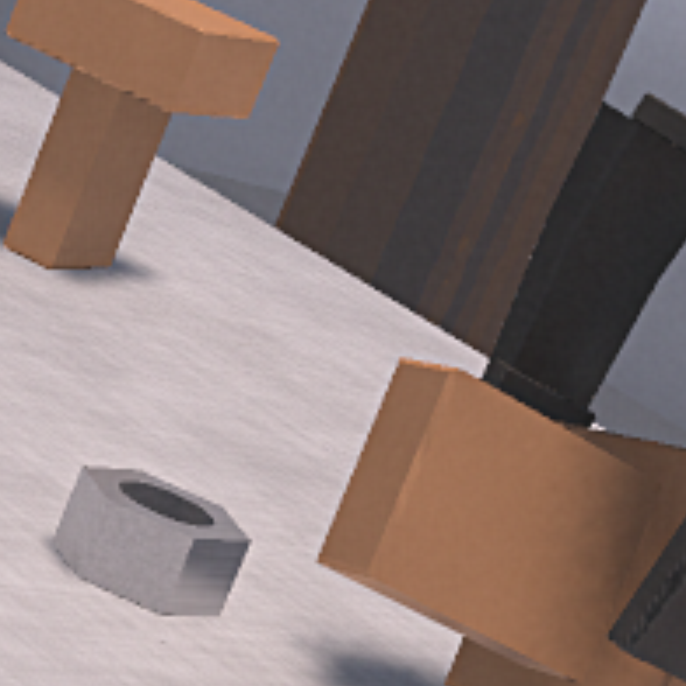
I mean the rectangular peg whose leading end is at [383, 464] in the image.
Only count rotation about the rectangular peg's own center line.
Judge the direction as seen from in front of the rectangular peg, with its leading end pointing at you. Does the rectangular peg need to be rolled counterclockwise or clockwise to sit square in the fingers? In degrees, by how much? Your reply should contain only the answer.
17.8° clockwise
